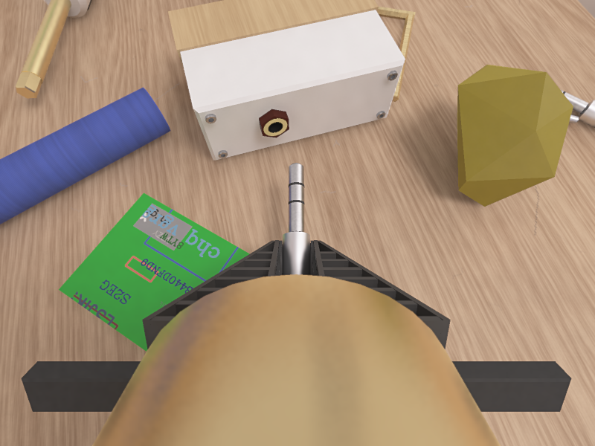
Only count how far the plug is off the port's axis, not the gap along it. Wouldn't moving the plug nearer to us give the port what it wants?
No
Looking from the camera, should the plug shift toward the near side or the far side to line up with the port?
Far side
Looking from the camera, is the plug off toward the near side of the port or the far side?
Near side
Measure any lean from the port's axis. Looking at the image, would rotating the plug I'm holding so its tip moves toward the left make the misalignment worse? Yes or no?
No
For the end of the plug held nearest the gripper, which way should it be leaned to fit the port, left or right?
right
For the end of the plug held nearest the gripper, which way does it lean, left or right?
left
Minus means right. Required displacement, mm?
3.0 mm
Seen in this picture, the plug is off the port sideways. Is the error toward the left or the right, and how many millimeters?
Toward the right, 3.0 mm
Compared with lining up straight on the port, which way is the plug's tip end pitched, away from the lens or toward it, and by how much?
Toward the lens, 3°
